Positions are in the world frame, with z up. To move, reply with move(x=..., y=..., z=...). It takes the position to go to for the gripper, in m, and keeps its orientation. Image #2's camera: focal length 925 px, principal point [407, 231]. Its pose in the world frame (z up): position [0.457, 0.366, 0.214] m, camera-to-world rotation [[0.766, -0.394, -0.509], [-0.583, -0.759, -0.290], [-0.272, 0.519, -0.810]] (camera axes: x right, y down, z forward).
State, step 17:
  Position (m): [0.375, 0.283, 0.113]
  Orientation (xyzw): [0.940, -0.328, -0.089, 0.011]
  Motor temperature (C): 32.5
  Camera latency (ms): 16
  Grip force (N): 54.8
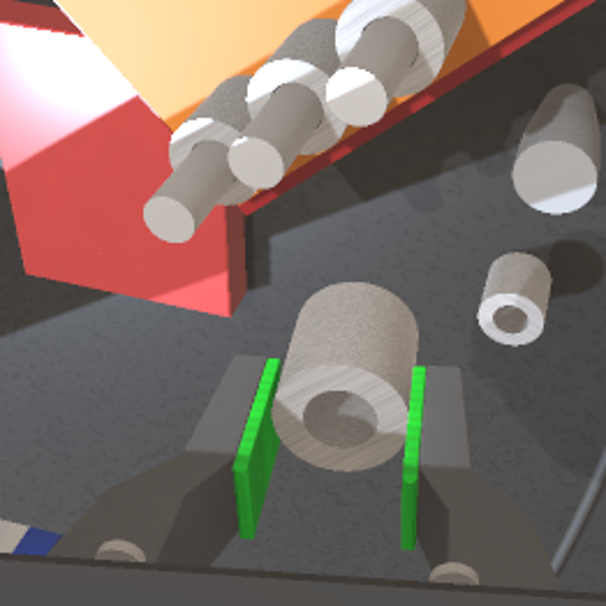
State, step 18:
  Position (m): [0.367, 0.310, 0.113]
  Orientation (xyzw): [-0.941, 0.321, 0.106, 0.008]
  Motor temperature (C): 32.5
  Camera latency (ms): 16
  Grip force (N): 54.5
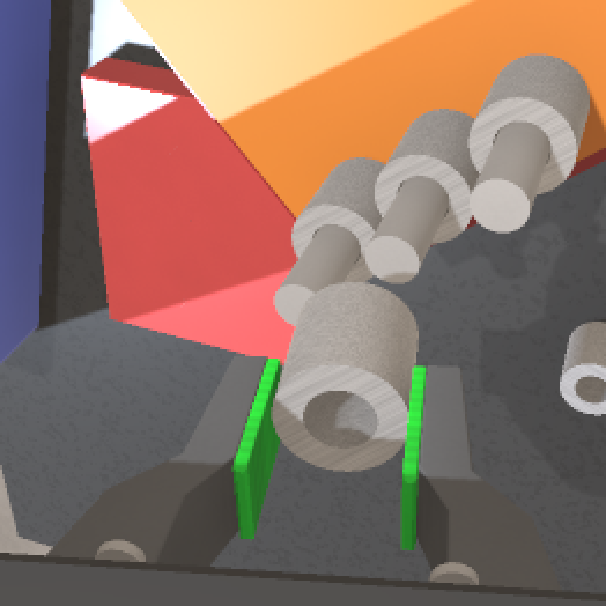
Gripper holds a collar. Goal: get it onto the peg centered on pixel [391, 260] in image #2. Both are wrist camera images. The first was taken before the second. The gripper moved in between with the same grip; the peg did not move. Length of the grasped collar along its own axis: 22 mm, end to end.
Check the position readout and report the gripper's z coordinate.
0.113 m
